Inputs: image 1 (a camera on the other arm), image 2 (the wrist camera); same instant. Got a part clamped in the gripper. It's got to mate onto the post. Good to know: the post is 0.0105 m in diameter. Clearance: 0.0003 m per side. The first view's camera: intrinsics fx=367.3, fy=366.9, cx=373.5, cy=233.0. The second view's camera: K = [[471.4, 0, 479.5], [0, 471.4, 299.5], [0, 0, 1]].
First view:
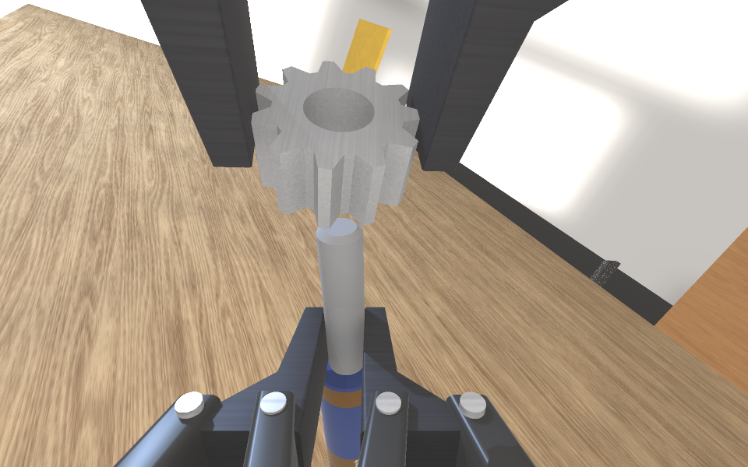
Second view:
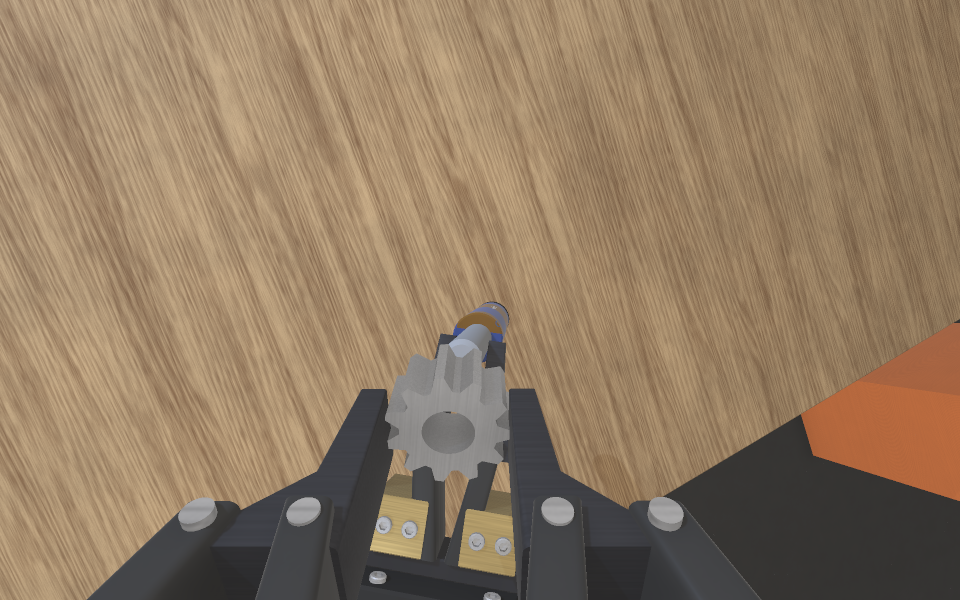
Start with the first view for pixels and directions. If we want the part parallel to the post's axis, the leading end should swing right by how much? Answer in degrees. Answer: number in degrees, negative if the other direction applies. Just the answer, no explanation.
5

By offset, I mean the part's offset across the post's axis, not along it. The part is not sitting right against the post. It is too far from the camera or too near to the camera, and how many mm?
Too near to the camera, by 5.6 mm.

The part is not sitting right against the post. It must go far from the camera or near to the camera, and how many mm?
Far from the camera, by 5.6 mm.

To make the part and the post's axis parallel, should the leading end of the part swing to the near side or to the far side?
near side

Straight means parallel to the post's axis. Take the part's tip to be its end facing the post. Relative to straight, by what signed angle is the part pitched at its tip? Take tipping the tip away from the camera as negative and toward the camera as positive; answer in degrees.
-22°
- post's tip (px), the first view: (339, 226)
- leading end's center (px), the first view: (335, 170)
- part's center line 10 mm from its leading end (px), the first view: (338, 126)
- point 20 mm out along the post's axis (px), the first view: (333, 137)
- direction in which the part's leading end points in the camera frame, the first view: [-0.12, 0.58, 0.80]
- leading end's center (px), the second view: (452, 394)
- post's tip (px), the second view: (461, 359)
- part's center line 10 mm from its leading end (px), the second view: (449, 422)
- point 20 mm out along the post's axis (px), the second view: (449, 374)
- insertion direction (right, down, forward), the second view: [0.09, -0.04, 1.00]
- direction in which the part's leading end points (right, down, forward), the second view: [0.01, -0.42, 0.91]
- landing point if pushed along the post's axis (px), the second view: (460, 380)
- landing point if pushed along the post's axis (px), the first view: (340, 240)

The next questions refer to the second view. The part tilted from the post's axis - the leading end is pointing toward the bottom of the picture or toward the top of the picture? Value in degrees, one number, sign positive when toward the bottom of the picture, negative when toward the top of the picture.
-22

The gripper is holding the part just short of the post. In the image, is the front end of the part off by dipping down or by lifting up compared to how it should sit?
up
